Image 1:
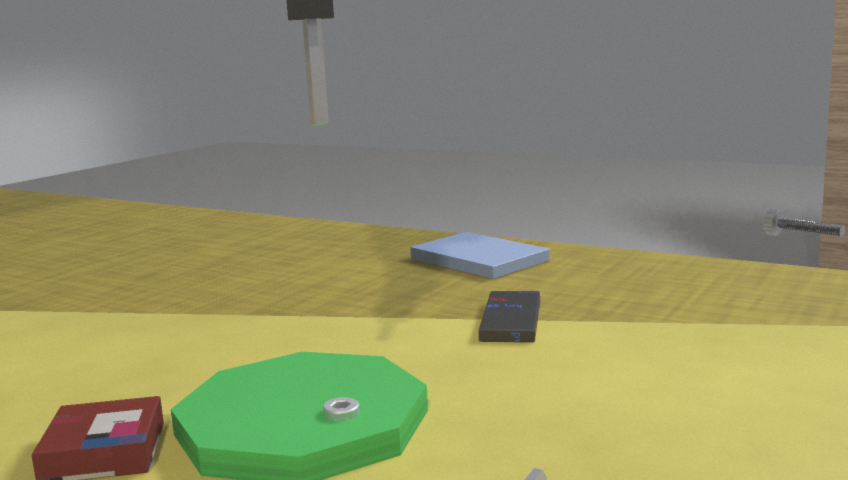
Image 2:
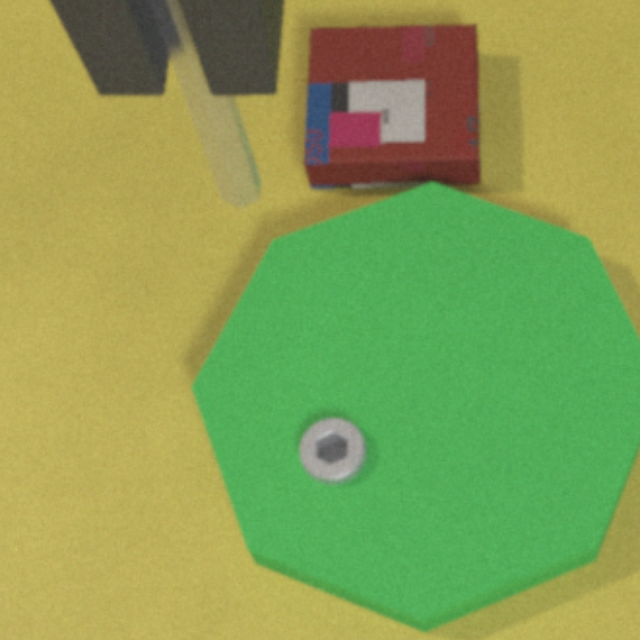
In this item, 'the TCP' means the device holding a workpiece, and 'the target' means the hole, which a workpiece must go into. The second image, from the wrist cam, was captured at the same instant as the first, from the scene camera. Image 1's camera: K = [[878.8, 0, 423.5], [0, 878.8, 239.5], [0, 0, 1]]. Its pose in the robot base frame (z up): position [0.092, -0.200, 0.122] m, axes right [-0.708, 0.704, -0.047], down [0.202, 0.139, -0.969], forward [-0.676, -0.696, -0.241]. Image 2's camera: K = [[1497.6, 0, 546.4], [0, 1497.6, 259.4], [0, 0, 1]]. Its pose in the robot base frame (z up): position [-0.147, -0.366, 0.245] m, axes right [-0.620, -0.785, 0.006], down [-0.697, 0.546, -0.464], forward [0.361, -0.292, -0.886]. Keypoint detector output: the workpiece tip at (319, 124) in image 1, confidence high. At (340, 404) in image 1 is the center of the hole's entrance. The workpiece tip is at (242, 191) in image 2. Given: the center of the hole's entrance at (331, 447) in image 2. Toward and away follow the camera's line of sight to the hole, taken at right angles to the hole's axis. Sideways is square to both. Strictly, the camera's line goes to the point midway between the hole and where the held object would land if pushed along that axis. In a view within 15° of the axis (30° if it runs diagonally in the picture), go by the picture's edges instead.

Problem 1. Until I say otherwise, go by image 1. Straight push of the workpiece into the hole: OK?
Yes. It's lined up and straight, so push it straight in.
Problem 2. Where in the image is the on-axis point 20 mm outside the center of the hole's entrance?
(336, 341)
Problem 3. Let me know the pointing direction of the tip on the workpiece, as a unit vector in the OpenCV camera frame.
[0.05, 0.97, 0.24]
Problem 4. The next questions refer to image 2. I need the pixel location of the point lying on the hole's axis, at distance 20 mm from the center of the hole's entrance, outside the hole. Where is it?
(316, 401)
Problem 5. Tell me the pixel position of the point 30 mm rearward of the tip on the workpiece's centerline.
(189, 36)
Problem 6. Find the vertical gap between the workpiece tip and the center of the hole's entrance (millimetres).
83.7 mm
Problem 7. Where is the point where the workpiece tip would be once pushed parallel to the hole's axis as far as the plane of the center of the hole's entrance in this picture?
(330, 447)
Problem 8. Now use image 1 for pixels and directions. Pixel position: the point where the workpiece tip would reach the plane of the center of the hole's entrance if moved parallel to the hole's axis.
(340, 404)
